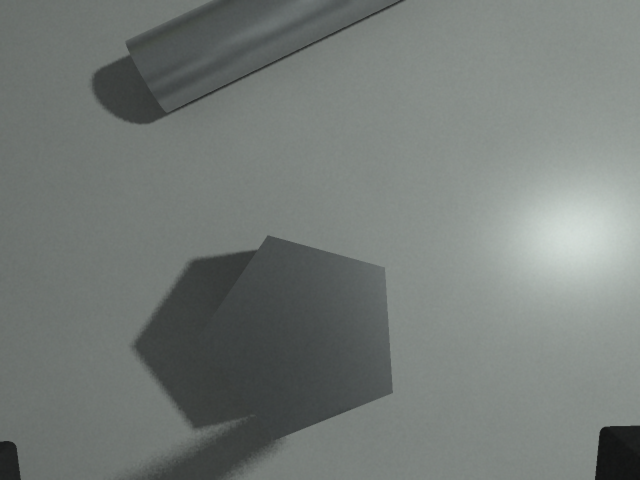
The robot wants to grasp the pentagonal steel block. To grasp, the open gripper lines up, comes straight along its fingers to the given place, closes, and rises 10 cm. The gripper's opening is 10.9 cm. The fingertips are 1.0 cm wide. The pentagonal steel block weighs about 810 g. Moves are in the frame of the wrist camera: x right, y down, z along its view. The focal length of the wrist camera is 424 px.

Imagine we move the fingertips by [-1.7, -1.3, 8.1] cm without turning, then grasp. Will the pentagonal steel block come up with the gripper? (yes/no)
yes

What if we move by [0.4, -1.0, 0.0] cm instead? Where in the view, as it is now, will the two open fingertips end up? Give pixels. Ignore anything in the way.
[42, 415] and [615, 401]

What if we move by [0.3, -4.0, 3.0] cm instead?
[116, 251] and [532, 245]

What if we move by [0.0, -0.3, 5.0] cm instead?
[136, 374] and [491, 366]
